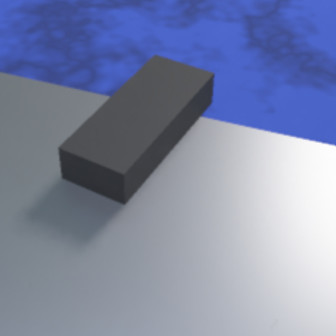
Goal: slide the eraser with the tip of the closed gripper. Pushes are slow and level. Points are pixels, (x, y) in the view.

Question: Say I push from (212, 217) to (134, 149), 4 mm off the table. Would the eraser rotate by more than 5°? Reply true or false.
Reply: true
